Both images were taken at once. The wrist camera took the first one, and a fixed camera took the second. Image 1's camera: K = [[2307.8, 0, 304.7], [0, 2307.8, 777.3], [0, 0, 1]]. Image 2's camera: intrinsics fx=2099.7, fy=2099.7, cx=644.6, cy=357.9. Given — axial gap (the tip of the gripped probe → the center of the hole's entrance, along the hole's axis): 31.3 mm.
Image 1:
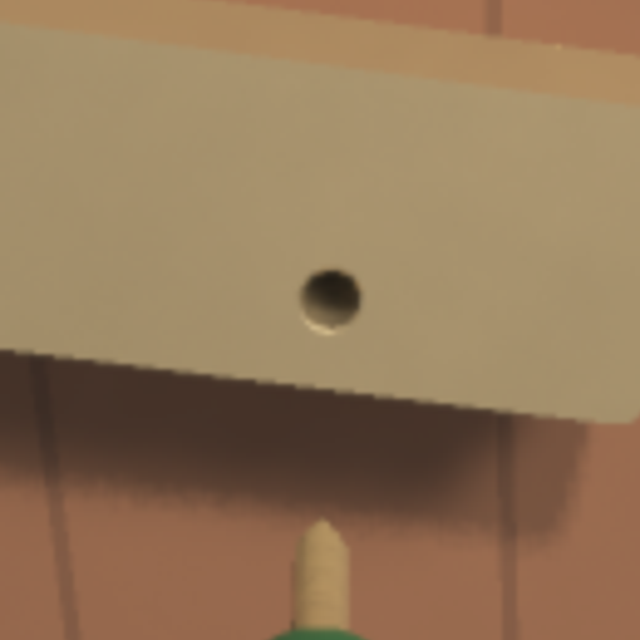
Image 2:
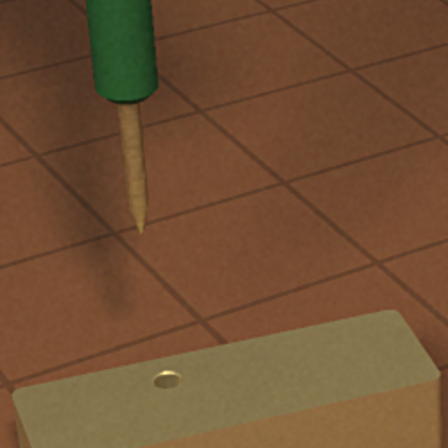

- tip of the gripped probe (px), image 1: (321, 523)
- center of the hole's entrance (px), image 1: (330, 301)
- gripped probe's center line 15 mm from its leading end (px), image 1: (320, 595)
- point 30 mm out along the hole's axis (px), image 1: (334, 408)
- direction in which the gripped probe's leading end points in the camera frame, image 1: [0.01, -0.48, 0.88]
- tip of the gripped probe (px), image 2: (140, 233)
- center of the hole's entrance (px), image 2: (167, 379)
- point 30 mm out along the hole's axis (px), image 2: (154, 261)
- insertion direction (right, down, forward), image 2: [-0.04, 0.83, 0.56]
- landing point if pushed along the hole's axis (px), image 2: (154, 356)
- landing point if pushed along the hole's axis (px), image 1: (319, 399)
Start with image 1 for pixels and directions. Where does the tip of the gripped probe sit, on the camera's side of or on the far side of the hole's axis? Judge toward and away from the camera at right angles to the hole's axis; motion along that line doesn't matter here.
far side
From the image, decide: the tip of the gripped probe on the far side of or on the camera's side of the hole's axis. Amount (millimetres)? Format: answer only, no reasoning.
9.8 mm to the far side
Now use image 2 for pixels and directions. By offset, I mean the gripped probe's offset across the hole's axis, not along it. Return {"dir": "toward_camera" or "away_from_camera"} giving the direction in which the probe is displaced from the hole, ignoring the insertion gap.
{"dir": "away_from_camera"}
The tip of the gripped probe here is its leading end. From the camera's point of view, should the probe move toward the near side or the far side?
Toward the near side.
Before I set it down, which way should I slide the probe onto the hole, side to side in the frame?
Right
